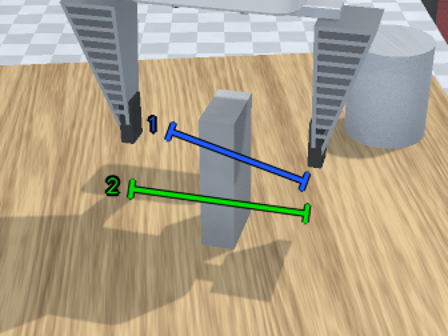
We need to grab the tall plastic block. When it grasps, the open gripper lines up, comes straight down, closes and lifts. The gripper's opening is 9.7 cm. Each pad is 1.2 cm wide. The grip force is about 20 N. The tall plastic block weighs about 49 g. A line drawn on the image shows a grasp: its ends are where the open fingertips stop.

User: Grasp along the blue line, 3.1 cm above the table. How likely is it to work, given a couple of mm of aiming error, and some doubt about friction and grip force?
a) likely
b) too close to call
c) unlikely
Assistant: c
